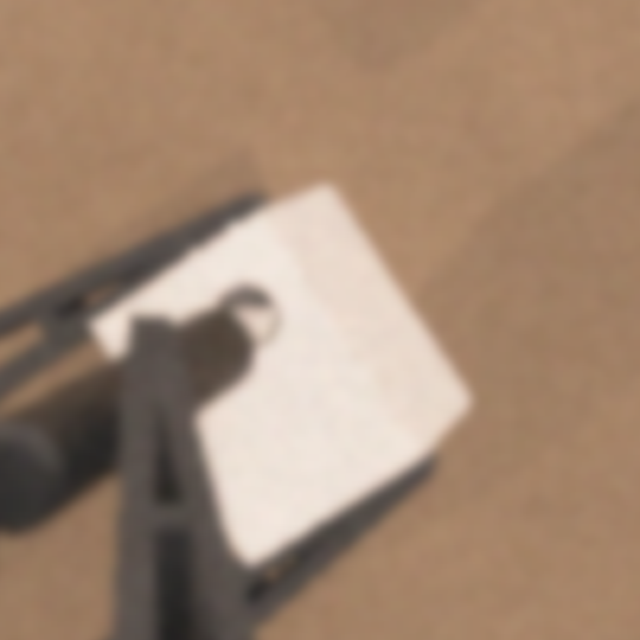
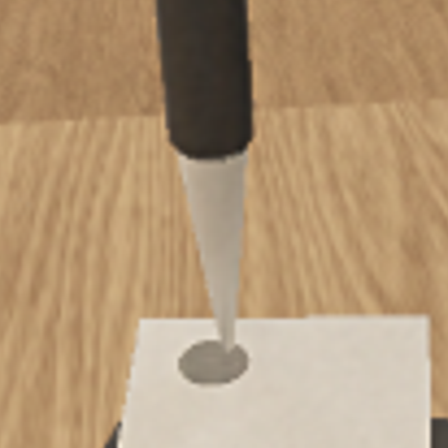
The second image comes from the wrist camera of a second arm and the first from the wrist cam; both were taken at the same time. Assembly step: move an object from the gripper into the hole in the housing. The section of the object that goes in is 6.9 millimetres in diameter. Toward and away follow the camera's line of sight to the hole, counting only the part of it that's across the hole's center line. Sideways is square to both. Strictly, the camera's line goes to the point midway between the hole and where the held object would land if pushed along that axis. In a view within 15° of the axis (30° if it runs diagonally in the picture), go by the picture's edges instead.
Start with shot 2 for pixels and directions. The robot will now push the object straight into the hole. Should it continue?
Not yet. Move the object 1.6 mm left and 2.2 mm toward the camera. Then slide it straight in.
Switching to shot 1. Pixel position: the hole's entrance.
(246, 317)
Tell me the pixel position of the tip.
(271, 315)
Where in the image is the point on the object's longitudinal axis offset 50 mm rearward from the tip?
(152, 389)
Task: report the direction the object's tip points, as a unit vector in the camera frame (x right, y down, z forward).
[0.23, -0.13, 0.96]
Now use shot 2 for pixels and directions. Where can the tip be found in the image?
(227, 346)
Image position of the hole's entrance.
(213, 362)
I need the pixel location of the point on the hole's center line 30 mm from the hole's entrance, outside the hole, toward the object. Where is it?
(188, 119)
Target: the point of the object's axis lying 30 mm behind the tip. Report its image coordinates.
(208, 99)
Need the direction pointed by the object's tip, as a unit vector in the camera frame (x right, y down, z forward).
[-0.01, 0.74, 0.67]
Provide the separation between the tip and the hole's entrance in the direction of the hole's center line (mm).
0.2 mm
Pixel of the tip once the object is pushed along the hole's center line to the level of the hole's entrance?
(227, 347)
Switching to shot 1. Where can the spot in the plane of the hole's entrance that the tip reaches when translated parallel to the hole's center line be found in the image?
(271, 314)
